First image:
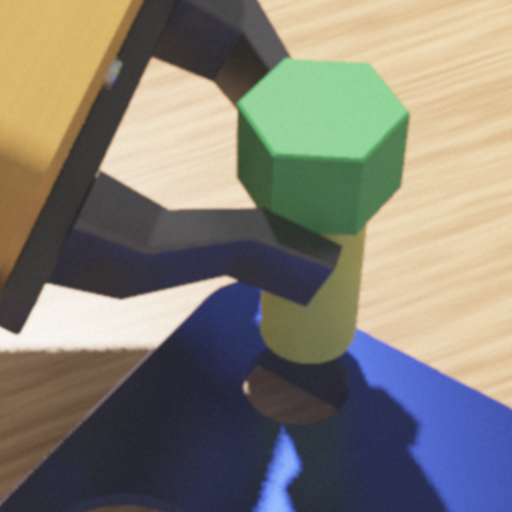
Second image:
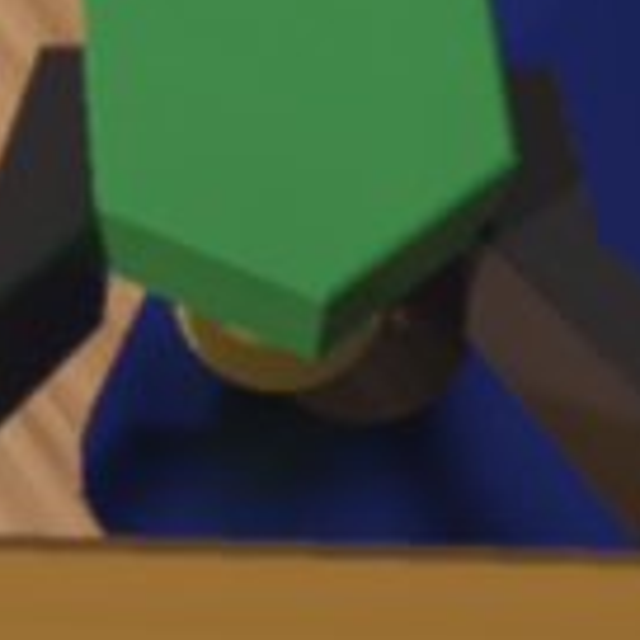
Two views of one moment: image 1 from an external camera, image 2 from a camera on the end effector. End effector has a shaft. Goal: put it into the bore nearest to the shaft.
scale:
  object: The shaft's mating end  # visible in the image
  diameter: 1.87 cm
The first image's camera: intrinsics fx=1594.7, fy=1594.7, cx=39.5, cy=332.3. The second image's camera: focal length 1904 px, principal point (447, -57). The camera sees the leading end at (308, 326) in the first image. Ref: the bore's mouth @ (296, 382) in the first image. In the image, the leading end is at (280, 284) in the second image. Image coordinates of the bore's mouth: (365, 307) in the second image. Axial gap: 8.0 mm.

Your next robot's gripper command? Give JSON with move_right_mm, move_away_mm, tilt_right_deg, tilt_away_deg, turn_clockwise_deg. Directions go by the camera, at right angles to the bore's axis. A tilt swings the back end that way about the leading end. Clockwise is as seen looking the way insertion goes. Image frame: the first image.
{"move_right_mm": -1.4, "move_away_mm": -7.7, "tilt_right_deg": 0, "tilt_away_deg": 1, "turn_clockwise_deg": 0}
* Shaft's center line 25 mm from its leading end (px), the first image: (314, 238)
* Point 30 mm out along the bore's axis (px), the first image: (303, 278)
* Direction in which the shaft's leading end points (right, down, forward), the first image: [0.08, 0.65, 0.75]
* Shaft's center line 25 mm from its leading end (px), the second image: (286, 207)
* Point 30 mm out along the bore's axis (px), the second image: (383, 222)
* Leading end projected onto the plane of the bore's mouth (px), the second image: (280, 304)
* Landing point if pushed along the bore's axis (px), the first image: (306, 353)
